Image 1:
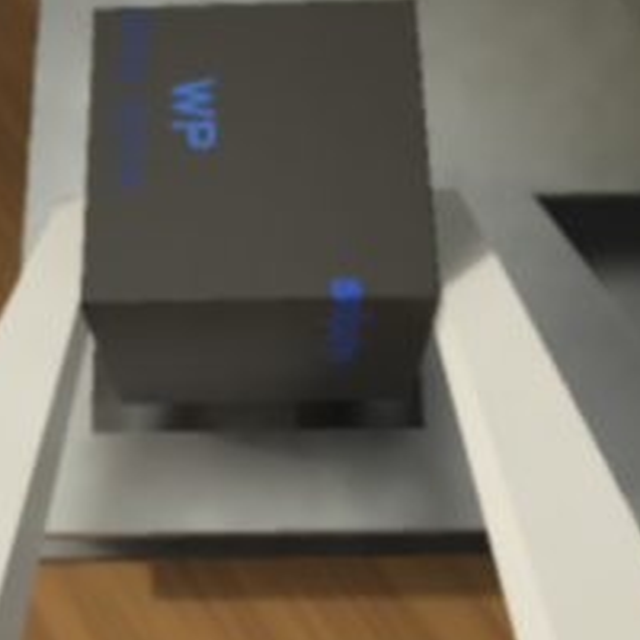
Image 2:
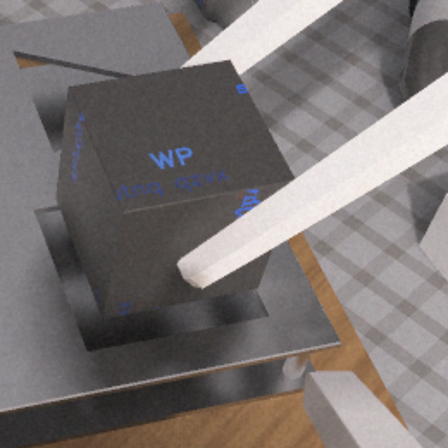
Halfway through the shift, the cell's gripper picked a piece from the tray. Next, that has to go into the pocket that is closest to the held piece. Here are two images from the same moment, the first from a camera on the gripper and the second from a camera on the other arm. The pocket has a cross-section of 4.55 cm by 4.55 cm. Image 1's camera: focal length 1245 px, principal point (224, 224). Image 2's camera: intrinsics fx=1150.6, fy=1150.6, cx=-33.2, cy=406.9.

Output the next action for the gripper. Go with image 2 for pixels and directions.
It's lined up and straight, so push it straight in.
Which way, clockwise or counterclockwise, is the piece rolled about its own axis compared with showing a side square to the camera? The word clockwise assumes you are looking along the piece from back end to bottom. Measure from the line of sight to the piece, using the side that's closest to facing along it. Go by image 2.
counterclockwise
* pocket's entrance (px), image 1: (254, 275)
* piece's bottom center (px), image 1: (263, 269)
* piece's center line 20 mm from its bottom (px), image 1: (259, 206)
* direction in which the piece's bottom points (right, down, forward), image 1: [0.05, 0.42, 0.91]
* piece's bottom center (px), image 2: (154, 243)
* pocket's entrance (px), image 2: (148, 261)
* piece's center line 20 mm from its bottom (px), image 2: (167, 185)
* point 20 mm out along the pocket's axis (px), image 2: (161, 204)
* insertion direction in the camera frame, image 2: [-0.02, 0.55, 0.84]
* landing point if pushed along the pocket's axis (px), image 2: (150, 256)
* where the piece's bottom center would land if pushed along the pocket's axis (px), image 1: (263, 282)
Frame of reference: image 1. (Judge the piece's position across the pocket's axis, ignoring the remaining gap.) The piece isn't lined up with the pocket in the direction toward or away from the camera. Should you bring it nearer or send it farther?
Farther
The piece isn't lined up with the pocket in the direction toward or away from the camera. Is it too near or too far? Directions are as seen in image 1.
Too near
